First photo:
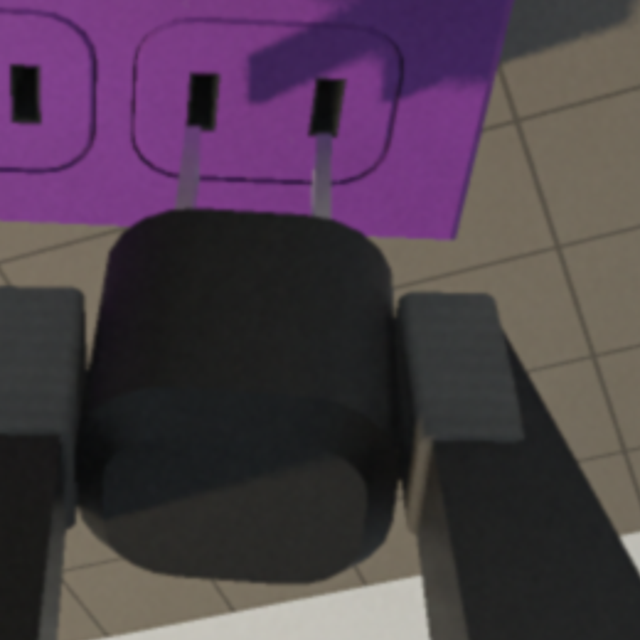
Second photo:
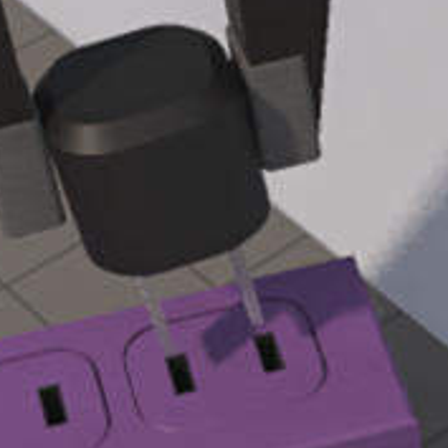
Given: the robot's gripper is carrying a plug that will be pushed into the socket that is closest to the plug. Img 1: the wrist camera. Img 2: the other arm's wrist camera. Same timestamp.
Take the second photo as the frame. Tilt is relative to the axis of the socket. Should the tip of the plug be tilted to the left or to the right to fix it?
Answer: The tip should be tilted to the left.

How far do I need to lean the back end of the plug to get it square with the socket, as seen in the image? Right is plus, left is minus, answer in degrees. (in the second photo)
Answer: 4.4°

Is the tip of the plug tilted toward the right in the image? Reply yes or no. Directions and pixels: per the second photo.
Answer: yes

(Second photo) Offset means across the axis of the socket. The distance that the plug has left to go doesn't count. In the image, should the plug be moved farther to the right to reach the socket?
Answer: Yes

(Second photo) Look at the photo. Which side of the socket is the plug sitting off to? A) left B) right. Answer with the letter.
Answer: A

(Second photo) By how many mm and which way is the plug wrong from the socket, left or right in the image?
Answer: 1.0 mm left

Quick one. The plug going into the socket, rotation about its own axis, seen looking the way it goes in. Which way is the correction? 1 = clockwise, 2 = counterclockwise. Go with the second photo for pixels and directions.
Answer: 1

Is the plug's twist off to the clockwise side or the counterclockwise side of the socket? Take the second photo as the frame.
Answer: counterclockwise

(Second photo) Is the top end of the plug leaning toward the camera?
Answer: No

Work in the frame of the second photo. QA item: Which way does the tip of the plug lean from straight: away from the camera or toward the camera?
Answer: The tip leans 3.1° toward the camera.
